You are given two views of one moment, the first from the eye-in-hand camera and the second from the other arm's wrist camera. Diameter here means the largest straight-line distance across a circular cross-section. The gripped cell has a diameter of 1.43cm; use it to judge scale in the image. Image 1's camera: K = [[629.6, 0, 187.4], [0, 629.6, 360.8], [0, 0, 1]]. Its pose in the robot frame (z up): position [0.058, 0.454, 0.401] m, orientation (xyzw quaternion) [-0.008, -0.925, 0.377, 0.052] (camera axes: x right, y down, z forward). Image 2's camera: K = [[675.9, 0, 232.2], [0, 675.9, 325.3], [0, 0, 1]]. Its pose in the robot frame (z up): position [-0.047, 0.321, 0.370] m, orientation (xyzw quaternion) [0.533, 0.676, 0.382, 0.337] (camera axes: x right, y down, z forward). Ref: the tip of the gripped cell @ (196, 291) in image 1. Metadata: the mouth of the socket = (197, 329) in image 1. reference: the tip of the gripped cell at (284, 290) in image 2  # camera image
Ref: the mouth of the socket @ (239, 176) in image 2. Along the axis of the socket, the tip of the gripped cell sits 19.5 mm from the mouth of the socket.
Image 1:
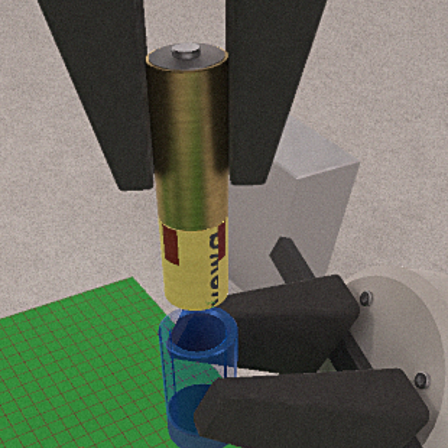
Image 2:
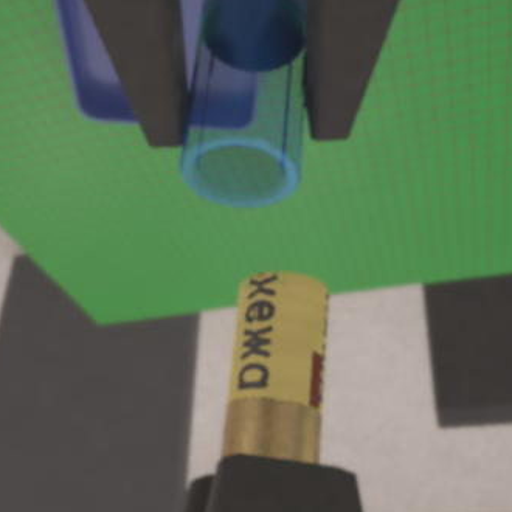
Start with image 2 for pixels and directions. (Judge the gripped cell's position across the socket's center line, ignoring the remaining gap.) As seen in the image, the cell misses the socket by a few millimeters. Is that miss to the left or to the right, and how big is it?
To the right, 8.9 mm

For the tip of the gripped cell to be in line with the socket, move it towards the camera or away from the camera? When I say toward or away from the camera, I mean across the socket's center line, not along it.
Towards

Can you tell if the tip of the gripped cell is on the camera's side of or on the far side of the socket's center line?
Far side

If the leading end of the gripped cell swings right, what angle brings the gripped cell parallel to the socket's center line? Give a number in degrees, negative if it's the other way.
-1
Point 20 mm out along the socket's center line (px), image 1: (195, 265)
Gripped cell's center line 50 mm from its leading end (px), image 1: (186, 55)
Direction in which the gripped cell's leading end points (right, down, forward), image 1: [0.04, 0.72, 0.69]
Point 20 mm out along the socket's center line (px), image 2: (228, 283)
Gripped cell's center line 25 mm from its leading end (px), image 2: (271, 444)
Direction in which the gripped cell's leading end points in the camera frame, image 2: [0.11, -0.92, 0.37]
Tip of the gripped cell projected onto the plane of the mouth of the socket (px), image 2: (291, 187)
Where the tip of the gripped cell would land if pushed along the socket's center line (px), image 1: (199, 354)

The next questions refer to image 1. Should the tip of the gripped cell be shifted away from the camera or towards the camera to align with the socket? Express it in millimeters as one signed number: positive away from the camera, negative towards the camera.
+9.2

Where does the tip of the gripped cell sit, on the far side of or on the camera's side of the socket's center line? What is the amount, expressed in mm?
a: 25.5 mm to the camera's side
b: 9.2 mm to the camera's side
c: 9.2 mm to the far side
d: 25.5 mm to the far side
b
